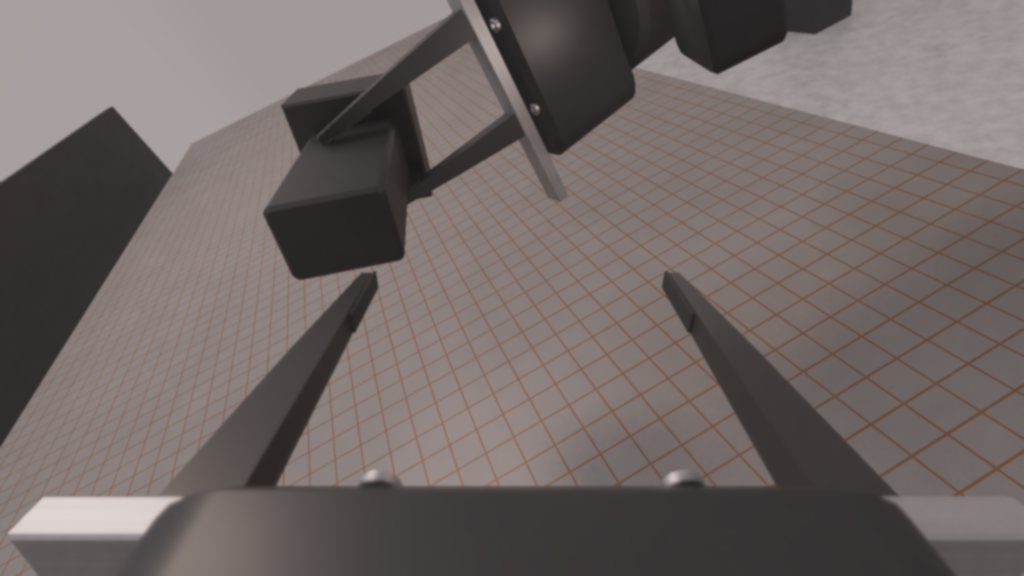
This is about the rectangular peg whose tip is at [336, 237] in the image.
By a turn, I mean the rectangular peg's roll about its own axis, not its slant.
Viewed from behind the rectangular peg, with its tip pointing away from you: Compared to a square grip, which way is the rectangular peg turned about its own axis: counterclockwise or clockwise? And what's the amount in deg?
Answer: 20° counterclockwise
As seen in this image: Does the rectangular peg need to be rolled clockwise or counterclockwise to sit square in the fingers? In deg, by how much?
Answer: 20° counterclockwise
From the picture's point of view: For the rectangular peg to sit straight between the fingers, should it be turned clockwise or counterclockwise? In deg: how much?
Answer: 20° counterclockwise
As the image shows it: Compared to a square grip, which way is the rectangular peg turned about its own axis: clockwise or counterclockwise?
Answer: Clockwise
